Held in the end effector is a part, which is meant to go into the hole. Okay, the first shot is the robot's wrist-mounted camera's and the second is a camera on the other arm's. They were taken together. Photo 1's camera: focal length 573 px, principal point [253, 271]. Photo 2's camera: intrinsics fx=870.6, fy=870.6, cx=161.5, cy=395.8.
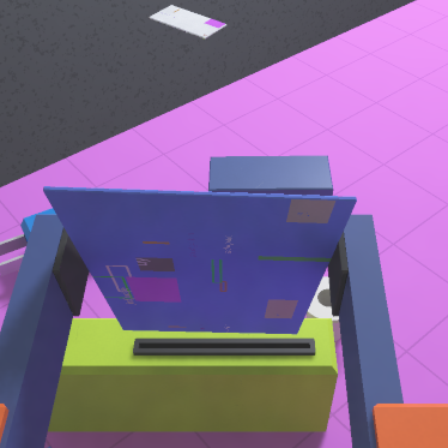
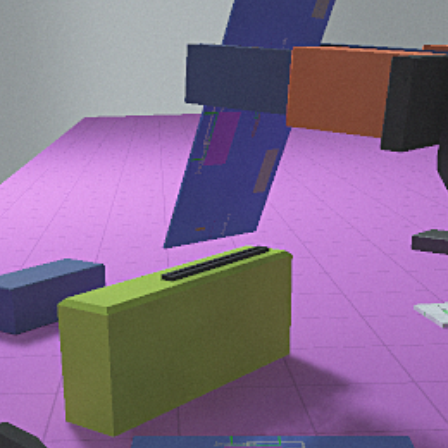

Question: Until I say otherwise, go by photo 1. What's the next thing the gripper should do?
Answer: Swing the part's top 20° away from the camera, pivoting on its lower end. Move the part 3.9 mm right. Then guide it straight in.
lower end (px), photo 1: [210, 331]
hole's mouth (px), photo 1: [224, 345]
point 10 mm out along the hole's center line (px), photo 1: [223, 326]
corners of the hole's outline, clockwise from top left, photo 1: [140, 342], [308, 342], [309, 348], [139, 348]
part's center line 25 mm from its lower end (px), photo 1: [209, 305]
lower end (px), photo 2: [212, 239]
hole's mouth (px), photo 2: [218, 260]
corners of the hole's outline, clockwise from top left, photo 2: [167, 274], [258, 246], [263, 247], [172, 275]
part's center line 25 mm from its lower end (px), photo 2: [233, 172]
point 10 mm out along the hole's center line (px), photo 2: [218, 232]
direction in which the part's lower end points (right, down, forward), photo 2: [-0.26, 0.82, 0.51]
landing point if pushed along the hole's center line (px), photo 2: [212, 262]
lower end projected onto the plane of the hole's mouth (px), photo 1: [212, 345]
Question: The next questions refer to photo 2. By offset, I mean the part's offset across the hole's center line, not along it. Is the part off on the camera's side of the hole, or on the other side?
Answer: the camera's side
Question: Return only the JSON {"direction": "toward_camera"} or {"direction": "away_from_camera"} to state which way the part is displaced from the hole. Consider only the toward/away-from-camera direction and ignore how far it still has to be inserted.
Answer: {"direction": "toward_camera"}
